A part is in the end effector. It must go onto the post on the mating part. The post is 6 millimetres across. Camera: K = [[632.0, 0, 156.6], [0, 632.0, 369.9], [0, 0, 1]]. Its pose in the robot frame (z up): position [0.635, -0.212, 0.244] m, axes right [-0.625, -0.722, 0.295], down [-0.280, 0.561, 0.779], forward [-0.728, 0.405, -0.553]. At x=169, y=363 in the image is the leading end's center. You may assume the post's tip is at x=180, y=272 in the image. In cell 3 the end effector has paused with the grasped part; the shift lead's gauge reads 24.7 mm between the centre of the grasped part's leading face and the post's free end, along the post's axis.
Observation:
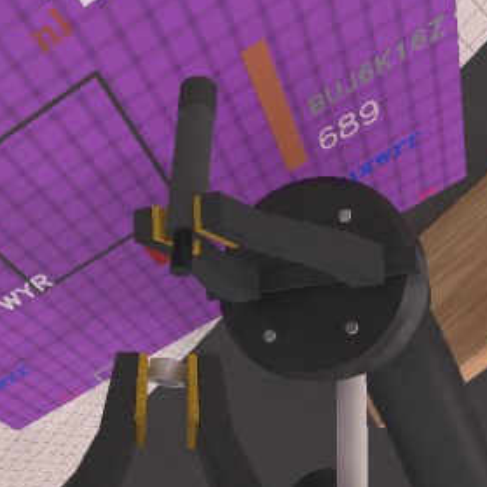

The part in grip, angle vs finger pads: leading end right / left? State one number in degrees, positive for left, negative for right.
-10
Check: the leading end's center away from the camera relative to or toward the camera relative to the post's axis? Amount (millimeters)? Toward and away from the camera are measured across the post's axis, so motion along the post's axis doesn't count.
Away, 1.8 mm
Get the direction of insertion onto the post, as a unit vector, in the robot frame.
[0.00, -0.50, -0.87]
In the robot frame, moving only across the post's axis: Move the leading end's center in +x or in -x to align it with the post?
+x
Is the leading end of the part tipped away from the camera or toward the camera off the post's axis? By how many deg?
Toward, 3°
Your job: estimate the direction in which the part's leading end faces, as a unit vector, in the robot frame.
[-0.02, -0.59, -0.81]
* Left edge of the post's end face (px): x=169, y=271
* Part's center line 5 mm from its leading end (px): x=165, y=381
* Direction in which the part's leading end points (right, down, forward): [0.20, -0.95, 0.22]
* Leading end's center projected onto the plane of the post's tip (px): x=178, y=275
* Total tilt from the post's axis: 6°
